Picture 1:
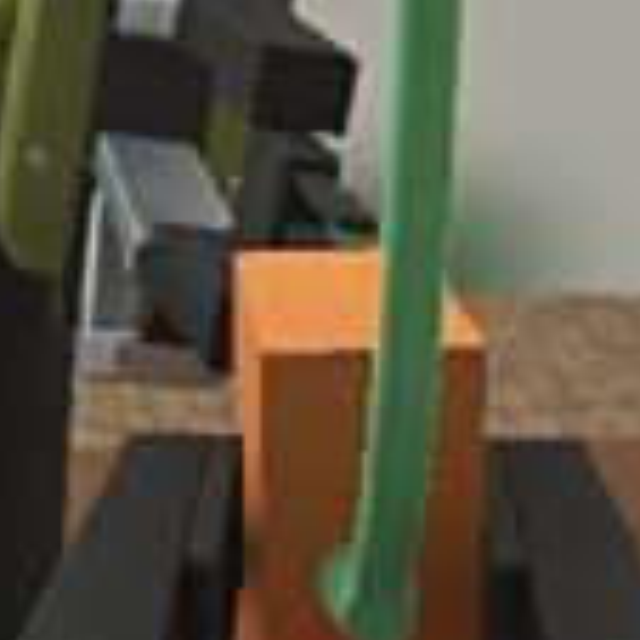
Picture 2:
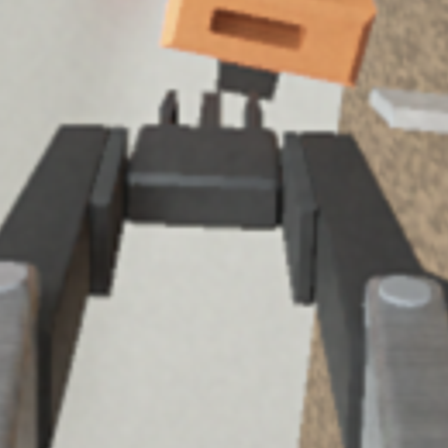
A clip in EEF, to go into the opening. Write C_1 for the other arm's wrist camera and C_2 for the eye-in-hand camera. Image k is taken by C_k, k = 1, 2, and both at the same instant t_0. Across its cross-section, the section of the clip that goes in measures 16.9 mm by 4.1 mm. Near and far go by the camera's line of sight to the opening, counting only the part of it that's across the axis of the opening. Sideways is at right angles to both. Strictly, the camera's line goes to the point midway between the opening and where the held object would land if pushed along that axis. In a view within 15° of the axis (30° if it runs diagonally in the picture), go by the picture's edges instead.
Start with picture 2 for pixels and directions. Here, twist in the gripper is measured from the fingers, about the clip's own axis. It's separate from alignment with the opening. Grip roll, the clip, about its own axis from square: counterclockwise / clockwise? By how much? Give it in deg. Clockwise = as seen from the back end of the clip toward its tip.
0°
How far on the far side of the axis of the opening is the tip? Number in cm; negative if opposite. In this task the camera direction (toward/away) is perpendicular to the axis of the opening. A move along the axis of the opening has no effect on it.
0.39
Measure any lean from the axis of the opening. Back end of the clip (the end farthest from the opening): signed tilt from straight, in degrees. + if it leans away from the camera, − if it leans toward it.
-8°
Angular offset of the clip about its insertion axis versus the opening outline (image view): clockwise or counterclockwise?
counterclockwise
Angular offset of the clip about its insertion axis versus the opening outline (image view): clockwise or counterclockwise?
counterclockwise
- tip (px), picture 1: (346, 289)
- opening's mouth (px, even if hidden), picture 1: (319, 433)
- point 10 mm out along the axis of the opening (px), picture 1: (308, 399)
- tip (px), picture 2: (212, 102)
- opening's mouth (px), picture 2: (257, 29)
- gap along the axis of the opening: 2.43 cm
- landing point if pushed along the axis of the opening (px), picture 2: (215, 48)
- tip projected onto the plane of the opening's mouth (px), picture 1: (380, 357)
